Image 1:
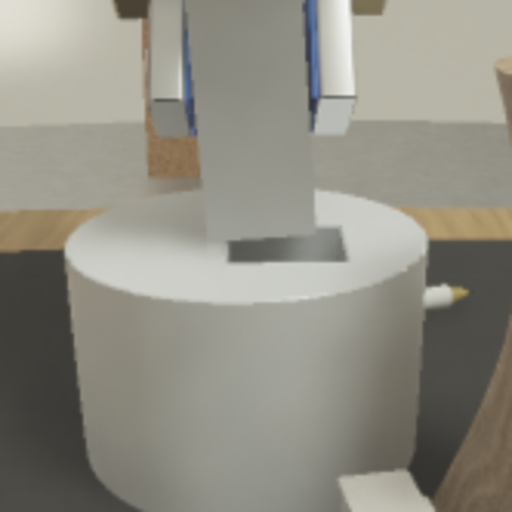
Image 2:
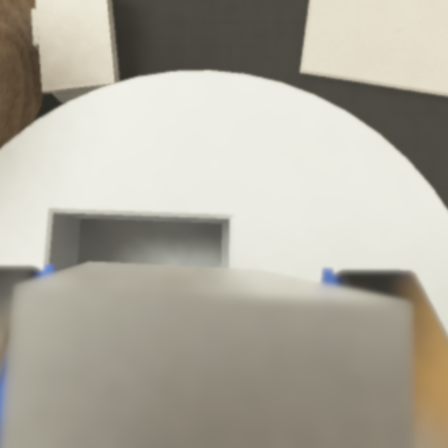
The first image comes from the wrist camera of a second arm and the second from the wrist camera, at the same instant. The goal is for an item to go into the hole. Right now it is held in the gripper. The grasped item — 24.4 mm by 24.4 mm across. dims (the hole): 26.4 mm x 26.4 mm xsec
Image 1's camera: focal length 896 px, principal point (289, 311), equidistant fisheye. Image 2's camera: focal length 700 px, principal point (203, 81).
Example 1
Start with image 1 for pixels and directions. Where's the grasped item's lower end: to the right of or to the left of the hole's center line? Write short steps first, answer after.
Tip at (262, 221), hole at (286, 242)
Gap along the axis ≈ 3.2 mm
Pushed straight in, it lands at (263, 234)
Its miss has a component of 23.0 px left
Scale that way ≈ 4.28 px/mm
Offset = 23.0 / 4.28 = 5.4 mm
So: left

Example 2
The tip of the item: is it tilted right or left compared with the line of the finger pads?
right

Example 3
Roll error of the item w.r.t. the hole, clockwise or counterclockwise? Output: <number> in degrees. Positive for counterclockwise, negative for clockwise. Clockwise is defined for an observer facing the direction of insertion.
-1

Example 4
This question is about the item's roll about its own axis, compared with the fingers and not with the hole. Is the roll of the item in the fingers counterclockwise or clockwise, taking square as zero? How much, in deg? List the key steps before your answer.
Across its tip, its midline runs from (211, 225) to (314, 218)
Square in the fingers, that would run from (211, 226) to (314, 218)
So it's rolled about 2° clockwise
So: clockwise, 2°

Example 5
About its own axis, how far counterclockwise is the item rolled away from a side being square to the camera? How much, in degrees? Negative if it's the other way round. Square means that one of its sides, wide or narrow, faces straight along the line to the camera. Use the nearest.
-2

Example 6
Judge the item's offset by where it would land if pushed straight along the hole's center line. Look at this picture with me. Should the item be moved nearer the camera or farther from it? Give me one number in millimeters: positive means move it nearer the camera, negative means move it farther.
+5.9 mm
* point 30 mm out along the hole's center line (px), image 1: (285, 114)
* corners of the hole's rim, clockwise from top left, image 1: (231, 225), (339, 224), (348, 261), (226, 262)
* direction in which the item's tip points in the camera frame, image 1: [0.07, 0.92, 0.39]
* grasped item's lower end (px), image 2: (171, 357)
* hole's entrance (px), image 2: (136, 308)
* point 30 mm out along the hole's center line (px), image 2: (114, 336)
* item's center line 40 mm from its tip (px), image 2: (189, 434)
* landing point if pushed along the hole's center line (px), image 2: (171, 353)
